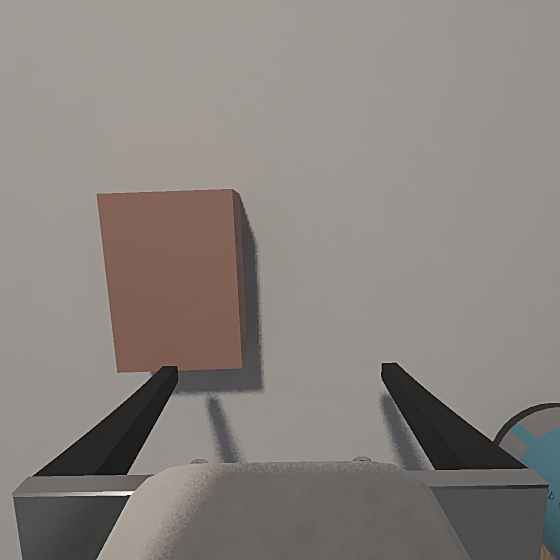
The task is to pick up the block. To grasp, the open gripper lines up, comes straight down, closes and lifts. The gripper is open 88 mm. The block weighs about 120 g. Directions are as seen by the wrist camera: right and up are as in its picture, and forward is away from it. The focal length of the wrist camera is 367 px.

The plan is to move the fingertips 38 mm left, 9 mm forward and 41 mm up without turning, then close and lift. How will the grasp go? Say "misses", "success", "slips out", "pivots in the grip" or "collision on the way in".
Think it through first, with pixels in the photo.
Open fingertips: (100, 277) and (292, 274)
Their height above the table: 23 mm
Way in: clear.
The fingers overlap it by 8 mm from their tips.
Width at the pads: 56 mm
Once gripped, the pads press on it head-on.
Weight: about 120 g
Center of mass: (181, 278), 2 mm horizontally from the middle of where it's gripped
The pads can hold that.
Answer: success

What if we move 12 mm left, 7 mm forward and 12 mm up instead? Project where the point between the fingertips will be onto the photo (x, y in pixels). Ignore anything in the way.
(254, 341)

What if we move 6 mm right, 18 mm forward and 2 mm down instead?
(291, 366)

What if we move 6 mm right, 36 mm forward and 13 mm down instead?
(291, 379)

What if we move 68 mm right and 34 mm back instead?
(480, 396)

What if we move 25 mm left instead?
(222, 371)

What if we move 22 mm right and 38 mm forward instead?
(321, 353)
